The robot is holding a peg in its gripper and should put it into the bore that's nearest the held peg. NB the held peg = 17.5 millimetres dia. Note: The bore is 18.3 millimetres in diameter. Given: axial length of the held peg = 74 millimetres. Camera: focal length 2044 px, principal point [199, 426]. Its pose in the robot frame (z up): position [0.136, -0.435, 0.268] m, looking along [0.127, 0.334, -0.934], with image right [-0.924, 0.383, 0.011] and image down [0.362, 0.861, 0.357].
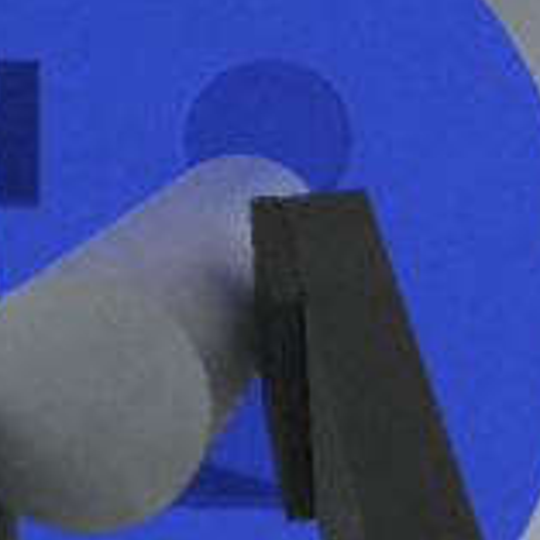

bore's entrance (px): [264, 142]
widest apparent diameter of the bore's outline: 165 px
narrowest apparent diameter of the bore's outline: 160 px
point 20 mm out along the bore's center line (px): [273, 187]
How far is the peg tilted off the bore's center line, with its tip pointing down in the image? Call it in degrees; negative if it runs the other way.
7.2
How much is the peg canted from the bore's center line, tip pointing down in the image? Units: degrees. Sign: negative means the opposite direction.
7.2
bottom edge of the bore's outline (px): [263, 222]
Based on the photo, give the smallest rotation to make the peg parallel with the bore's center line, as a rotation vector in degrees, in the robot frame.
[-10, -7, 0]
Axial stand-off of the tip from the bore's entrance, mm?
Can't tell exactly when looking along the axis: probably 15 to 39 mm. A look from the side would settle it.
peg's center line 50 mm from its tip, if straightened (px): [259, 417]
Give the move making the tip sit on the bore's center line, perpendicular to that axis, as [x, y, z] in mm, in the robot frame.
[-4.8, -2.7, 0.0]
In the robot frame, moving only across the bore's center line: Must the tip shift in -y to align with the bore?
yes
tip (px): [240, 241]
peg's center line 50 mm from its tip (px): [147, 337]
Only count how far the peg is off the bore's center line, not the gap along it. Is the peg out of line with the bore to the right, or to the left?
left
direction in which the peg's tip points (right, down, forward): [0.16, -0.23, 0.96]
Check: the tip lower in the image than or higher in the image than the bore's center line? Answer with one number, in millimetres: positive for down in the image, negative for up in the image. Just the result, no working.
4.3
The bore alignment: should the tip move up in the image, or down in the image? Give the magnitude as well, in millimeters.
up, 4.3 mm
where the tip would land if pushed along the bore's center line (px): [233, 180]
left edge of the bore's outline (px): [182, 142]
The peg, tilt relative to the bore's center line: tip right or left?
right
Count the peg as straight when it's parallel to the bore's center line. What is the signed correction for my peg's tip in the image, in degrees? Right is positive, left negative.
-10.0°
